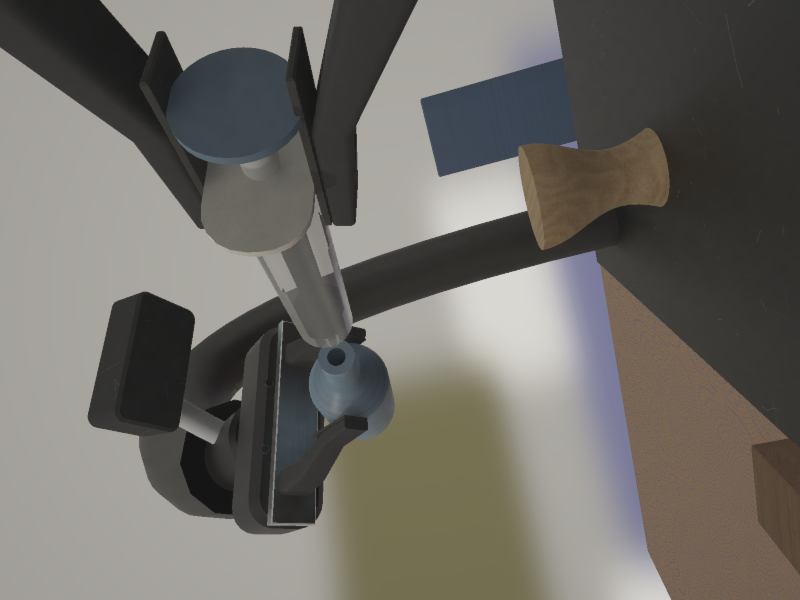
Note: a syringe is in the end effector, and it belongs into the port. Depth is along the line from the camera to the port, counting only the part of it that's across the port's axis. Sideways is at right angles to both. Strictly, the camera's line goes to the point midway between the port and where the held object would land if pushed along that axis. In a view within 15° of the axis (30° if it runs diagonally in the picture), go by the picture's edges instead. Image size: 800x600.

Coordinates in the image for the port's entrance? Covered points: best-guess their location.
(336, 356)

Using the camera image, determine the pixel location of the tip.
(333, 341)

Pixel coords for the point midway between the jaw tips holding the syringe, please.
(278, 203)

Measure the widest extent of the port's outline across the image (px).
19 px

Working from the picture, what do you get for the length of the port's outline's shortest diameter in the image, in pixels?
17 px

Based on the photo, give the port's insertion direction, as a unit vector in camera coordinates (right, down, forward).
[0.04, 0.39, 0.92]

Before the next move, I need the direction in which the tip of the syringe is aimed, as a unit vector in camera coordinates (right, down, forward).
[0.01, 0.37, 0.93]

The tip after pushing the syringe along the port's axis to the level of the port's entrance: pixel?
(344, 364)

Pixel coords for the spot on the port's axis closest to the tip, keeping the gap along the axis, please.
(324, 333)

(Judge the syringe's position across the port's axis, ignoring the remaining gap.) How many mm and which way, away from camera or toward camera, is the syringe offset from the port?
4.0 mm toward the camera.

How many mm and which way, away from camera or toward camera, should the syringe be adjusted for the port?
4.0 mm away from the camera.

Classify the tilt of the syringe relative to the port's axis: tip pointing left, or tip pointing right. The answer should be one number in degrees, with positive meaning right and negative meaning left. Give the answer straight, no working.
-1

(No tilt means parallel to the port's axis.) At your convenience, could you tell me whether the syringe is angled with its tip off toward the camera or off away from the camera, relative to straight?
Away

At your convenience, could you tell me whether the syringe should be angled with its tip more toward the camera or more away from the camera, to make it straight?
Toward

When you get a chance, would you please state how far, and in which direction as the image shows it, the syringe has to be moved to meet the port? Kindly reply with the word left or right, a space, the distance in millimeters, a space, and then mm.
left 1.3 mm

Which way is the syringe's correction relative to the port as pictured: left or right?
Left

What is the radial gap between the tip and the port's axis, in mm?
4.2 mm
